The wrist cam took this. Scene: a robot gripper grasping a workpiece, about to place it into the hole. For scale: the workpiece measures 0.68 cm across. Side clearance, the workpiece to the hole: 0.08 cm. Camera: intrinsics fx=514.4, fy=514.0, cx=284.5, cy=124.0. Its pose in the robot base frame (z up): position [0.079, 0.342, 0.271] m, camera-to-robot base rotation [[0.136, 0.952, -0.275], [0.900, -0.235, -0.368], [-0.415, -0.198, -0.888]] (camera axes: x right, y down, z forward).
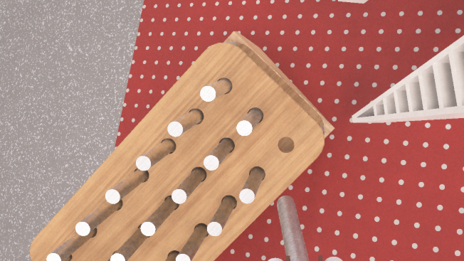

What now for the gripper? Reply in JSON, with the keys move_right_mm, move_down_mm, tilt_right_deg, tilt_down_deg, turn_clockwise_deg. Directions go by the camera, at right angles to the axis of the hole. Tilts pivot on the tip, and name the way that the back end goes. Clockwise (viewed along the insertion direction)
{"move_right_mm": -4.0, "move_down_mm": -9.6, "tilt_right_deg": -10, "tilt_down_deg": -9, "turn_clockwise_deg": 0}

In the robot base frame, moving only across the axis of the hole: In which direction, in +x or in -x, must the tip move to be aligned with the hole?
-x

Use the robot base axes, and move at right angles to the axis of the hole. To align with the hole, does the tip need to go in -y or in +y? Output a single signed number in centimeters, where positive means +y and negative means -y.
-0.09

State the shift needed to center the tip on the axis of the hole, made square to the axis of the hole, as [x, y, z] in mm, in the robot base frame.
[-9.2, -0.9, 4.7]

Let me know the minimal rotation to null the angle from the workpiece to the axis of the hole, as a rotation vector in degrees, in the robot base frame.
[7, -11, 0]

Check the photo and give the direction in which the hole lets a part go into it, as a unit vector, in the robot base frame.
[-0.42, -0.26, -0.87]

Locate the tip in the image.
(285, 203)

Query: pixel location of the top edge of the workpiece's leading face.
(285, 195)

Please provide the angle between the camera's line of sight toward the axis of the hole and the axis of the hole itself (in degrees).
12

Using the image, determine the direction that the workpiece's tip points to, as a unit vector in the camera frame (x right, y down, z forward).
[-0.10, -0.32, 0.94]

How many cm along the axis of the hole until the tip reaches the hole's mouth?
Hard to tell from nearly end-on: about 5.10 to 7.80 cm. A look from the side would settle it.

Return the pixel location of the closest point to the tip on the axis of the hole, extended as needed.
(275, 179)

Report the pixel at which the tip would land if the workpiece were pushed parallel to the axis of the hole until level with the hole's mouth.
(294, 163)

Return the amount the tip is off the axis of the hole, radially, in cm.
1.04
